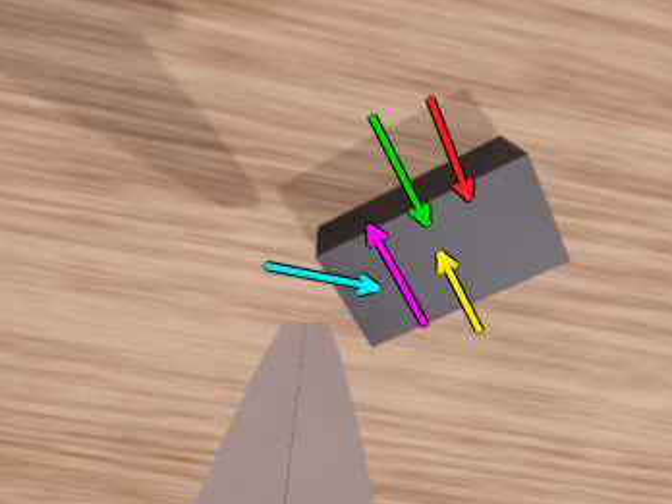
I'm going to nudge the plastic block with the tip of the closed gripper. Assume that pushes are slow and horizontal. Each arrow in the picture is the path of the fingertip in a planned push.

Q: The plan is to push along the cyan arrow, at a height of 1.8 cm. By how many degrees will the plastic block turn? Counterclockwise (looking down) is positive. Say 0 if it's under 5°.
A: 16
